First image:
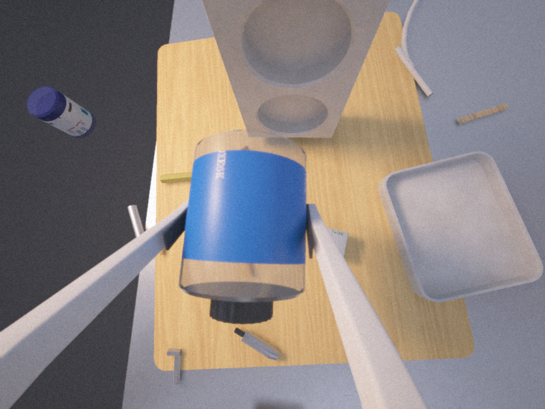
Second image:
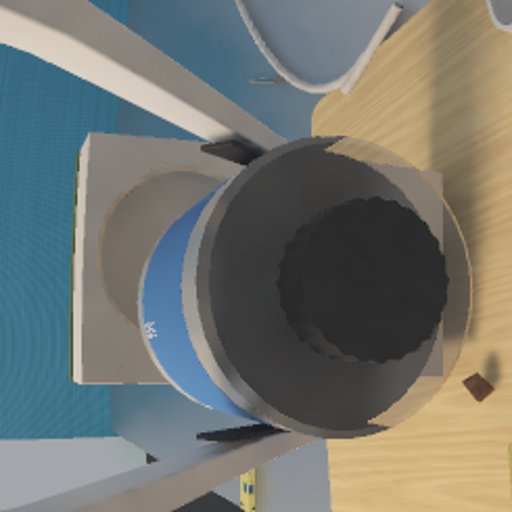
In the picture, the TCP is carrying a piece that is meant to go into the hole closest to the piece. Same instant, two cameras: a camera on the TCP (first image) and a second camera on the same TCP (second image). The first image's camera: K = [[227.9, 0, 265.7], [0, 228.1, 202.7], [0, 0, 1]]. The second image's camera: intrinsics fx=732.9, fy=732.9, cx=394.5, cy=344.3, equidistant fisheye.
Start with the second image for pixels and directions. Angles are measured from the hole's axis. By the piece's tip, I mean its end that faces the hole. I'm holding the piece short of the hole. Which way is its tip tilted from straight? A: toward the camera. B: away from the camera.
B
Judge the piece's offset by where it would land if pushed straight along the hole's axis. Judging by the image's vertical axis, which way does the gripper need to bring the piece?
Up
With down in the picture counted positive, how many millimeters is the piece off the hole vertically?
21 mm
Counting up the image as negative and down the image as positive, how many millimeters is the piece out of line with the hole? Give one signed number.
+21 mm
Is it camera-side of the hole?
Yes.
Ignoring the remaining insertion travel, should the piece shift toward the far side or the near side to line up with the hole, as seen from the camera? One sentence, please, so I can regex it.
It should shift toward the far side.
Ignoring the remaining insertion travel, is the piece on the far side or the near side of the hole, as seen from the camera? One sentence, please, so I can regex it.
It is on the near side.
